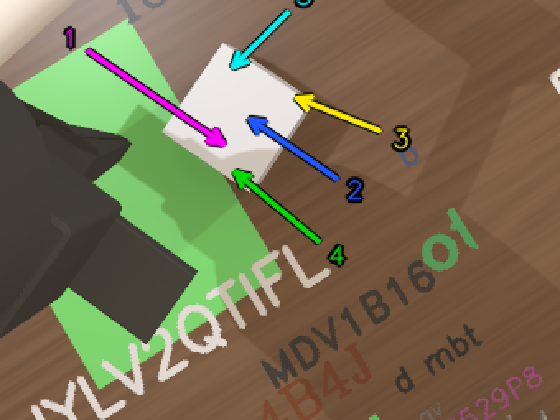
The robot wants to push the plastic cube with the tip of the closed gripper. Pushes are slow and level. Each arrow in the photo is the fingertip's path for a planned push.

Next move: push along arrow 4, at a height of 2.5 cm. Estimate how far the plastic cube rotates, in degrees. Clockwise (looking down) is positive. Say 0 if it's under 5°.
16
